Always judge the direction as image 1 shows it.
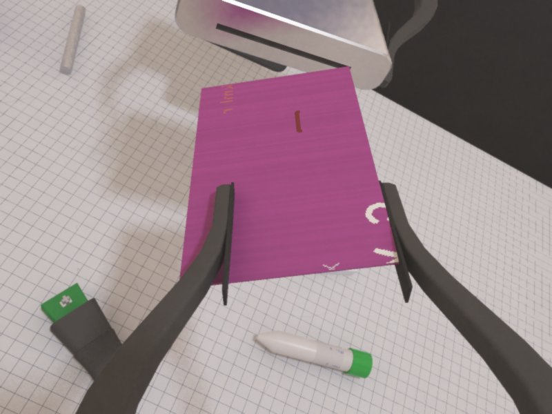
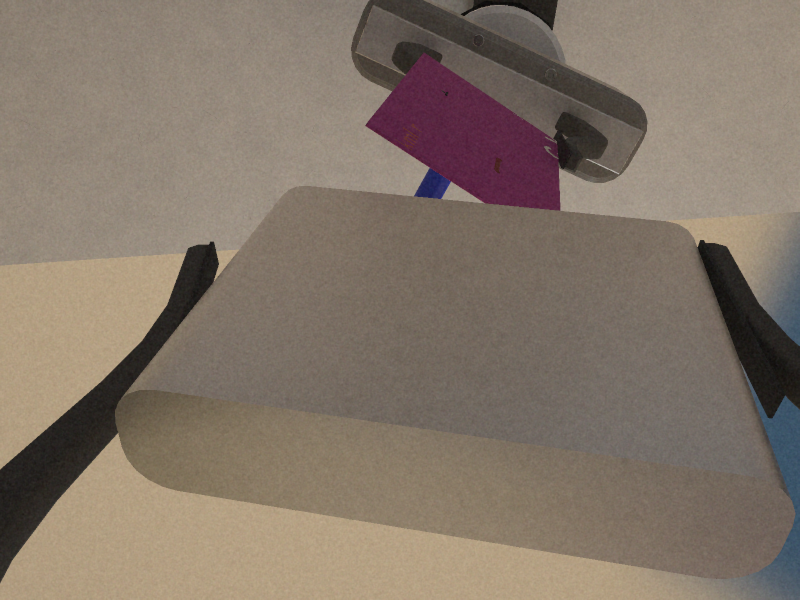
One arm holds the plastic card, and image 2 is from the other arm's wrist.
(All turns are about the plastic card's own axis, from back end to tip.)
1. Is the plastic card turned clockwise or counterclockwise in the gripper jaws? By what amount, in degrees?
8° counterclockwise
